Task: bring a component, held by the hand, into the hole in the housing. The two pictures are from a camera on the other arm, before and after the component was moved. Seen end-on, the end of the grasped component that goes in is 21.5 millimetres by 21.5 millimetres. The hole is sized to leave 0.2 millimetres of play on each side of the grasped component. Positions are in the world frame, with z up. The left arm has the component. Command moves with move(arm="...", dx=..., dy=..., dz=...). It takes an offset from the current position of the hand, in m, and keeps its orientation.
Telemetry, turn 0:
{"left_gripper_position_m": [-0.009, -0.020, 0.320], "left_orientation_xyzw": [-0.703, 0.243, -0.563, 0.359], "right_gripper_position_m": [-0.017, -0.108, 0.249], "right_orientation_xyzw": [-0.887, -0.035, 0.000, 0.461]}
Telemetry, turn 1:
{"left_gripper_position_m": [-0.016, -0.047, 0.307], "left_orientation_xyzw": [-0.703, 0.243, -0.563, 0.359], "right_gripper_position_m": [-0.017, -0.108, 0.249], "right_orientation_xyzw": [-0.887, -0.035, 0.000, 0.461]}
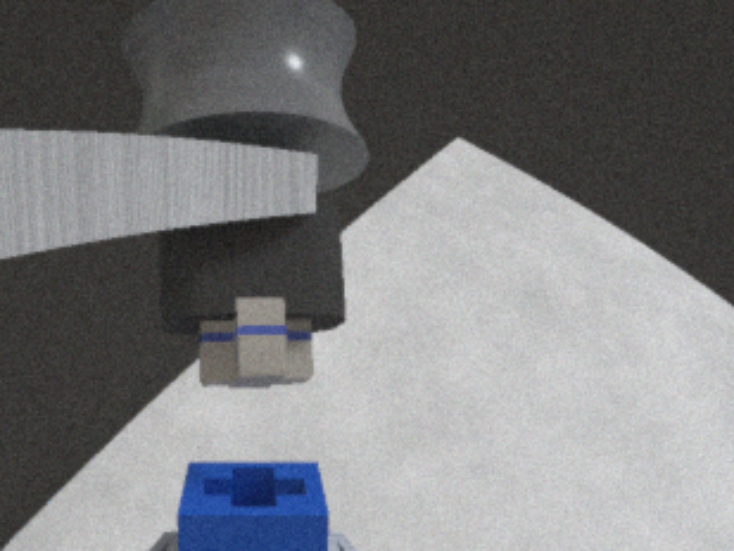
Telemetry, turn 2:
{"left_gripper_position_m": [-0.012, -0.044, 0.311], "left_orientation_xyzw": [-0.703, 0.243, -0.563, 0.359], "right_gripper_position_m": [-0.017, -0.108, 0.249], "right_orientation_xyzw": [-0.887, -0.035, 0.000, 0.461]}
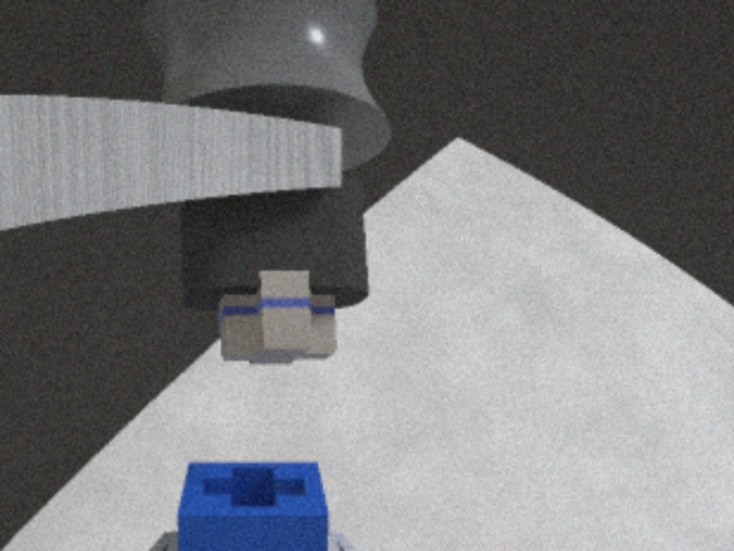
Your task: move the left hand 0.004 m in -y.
move(arm="left", dx=0.000, dy=-0.004, dz=0.000)
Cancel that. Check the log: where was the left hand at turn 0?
[-0.009, -0.020, 0.320]
